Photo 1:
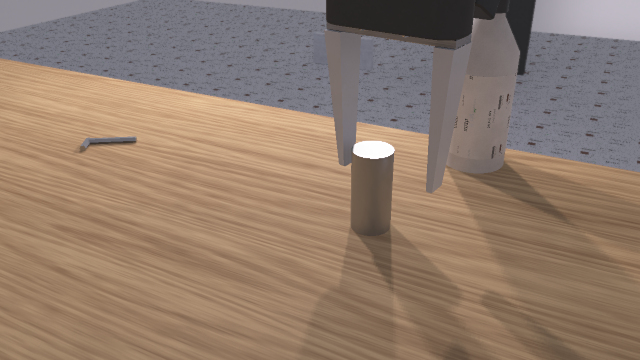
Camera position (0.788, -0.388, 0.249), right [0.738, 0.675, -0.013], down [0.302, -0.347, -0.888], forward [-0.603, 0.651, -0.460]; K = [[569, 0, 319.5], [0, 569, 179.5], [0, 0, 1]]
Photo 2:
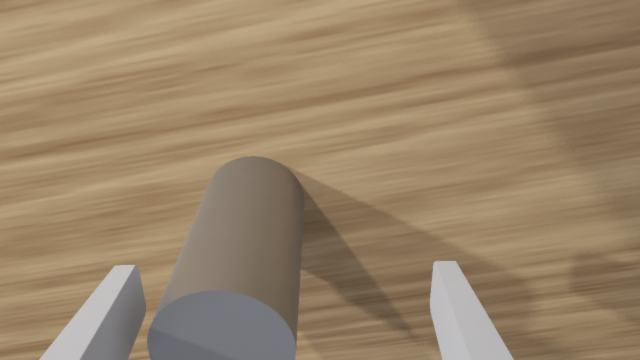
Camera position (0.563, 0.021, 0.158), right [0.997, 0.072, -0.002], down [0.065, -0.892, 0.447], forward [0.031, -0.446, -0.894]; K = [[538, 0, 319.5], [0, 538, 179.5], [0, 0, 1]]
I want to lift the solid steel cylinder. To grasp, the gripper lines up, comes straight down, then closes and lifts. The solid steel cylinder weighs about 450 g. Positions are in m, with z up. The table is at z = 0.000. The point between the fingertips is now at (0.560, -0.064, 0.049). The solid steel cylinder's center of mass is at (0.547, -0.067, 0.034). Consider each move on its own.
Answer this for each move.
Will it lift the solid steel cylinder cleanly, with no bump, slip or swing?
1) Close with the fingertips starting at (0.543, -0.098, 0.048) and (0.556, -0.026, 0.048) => Yes
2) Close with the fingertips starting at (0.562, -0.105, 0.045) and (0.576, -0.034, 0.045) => No
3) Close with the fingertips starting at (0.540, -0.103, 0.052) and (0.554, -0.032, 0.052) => Yes
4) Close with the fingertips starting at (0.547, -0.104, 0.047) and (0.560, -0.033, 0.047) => Yes
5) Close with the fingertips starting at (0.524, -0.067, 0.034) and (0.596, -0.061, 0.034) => Yes
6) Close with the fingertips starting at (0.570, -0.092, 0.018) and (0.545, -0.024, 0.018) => Yes
